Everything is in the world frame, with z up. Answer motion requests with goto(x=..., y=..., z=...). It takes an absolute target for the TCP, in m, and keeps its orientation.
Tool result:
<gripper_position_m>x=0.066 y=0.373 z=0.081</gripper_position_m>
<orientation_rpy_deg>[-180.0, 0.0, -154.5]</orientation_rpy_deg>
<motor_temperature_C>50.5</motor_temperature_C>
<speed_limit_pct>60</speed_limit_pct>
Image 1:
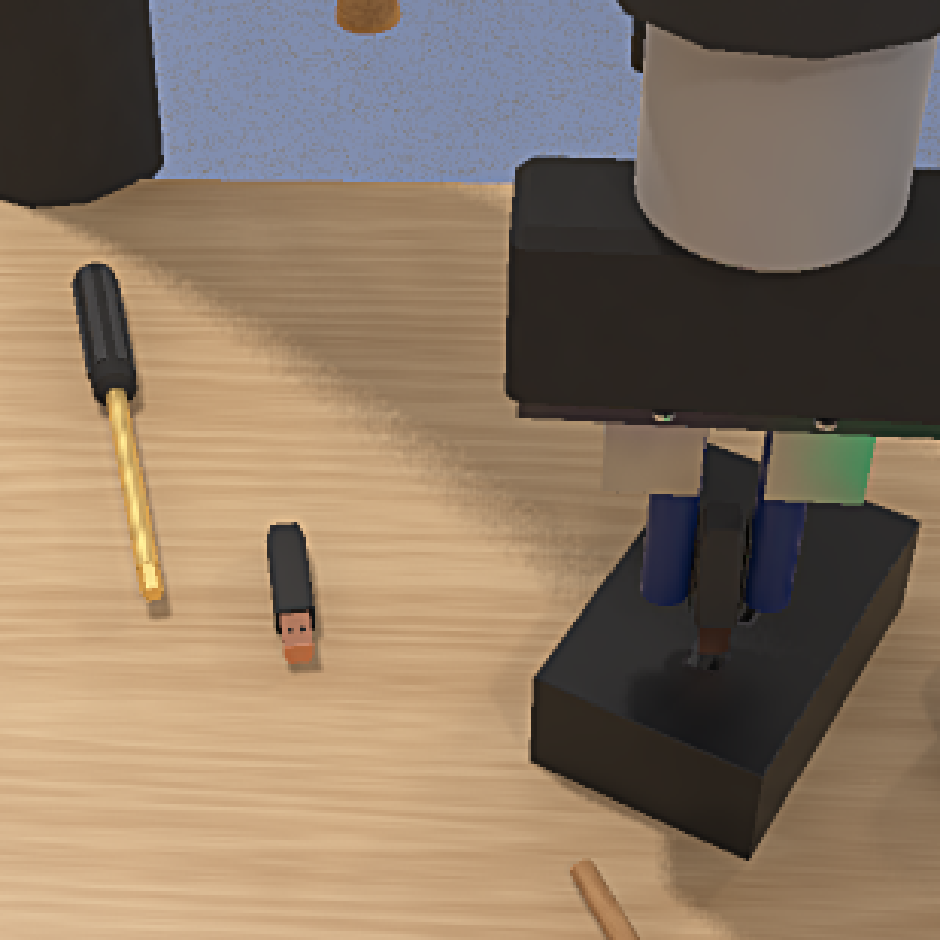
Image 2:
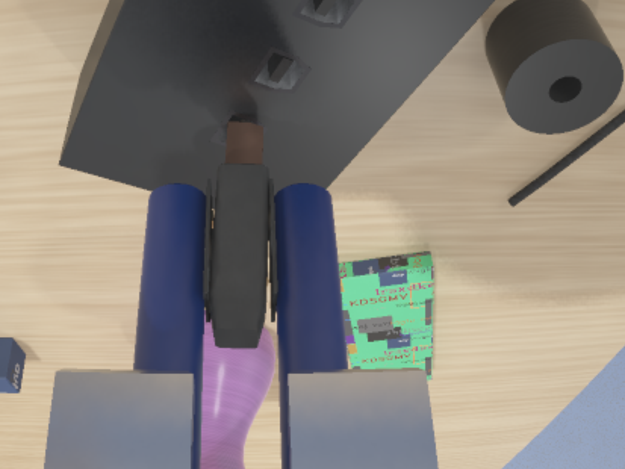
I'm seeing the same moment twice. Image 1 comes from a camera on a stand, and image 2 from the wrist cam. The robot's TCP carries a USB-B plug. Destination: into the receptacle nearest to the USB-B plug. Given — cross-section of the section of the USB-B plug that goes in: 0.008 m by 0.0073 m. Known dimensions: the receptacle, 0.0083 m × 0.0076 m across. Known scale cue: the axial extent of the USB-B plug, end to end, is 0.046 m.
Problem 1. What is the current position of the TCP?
x=0.066 y=0.373 z=0.081
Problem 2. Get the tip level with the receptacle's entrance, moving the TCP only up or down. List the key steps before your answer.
Now at x=0.066 y=0.373 z=0.081
Move by x=0.000 y=0.000 z=-0.003
x: 0.066 + 0.000 = 0.066
y: 0.373 + 0.000 = 0.373
z: 0.081 - 0.003 = 0.078
Final answer: goto(x=0.066, y=0.373, z=0.078)
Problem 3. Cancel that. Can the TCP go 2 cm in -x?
goto(x=0.046, y=0.373, z=0.081)
